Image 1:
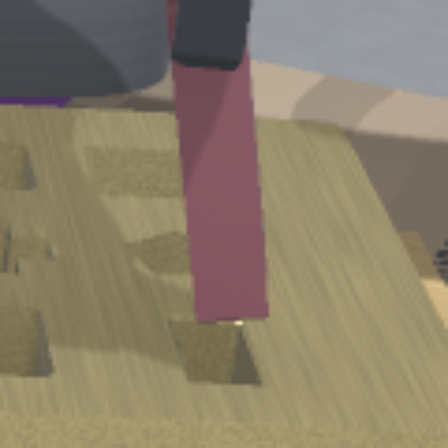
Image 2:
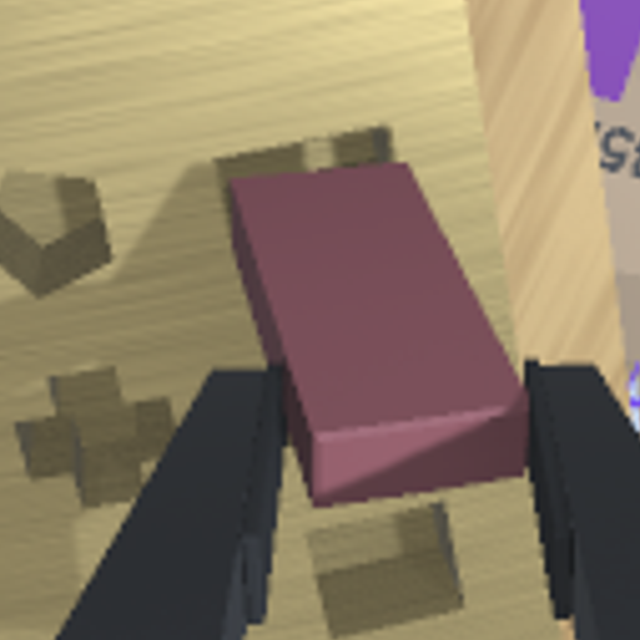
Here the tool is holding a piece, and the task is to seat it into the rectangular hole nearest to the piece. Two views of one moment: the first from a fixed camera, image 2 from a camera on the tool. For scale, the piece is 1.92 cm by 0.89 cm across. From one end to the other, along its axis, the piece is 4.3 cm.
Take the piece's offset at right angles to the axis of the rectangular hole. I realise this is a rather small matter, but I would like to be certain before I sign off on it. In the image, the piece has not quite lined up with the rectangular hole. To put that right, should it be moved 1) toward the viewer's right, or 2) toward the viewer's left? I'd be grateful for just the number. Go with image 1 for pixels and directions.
2
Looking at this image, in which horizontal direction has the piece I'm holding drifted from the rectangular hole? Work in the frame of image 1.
To the right.
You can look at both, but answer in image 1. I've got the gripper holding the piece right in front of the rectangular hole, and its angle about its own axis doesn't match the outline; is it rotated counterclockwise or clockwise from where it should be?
It's rotated 8.2° clockwise from where it should be.
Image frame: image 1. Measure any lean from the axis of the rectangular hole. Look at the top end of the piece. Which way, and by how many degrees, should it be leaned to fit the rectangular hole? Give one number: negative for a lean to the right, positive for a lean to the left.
-11.3°
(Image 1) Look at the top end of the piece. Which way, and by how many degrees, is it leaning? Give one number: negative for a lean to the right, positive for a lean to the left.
+11.3°
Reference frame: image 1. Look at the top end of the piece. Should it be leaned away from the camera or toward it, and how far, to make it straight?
Away from the camera, 4.7 degrees
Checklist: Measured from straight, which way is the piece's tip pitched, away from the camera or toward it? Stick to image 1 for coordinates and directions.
The tip is pitched 4.7° away from the camera.
